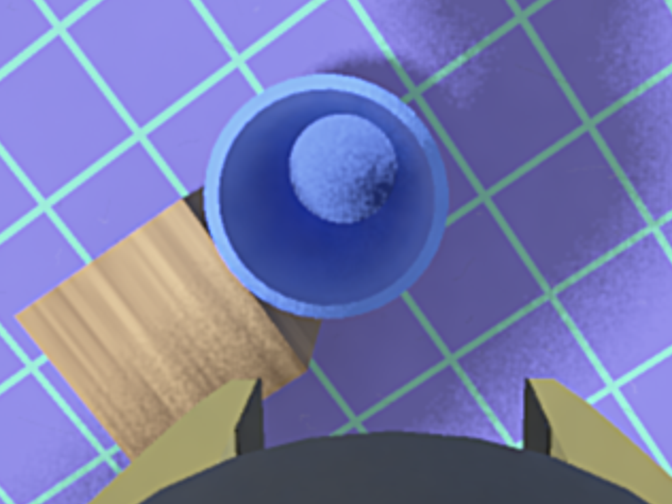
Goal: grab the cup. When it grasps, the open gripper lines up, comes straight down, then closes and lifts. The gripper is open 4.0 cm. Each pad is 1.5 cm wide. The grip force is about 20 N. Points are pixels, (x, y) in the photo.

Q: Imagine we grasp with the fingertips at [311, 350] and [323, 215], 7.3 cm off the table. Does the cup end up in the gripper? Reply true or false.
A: true
